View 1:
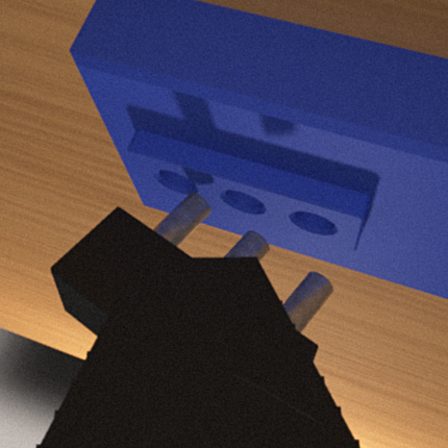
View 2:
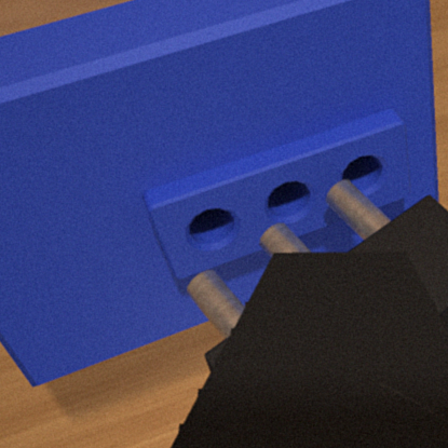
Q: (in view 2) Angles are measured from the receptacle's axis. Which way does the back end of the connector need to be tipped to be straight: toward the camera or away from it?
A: The back end needs to be tipped toward the camera.
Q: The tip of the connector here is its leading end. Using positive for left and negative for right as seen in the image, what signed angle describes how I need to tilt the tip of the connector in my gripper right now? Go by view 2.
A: -15°
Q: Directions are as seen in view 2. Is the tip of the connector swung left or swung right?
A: It's swung left.
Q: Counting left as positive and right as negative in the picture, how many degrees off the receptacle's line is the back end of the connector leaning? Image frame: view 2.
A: -15°
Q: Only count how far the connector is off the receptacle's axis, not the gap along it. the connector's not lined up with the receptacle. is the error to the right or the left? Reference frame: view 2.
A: to the left
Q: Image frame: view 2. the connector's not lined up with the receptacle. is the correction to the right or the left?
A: to the right
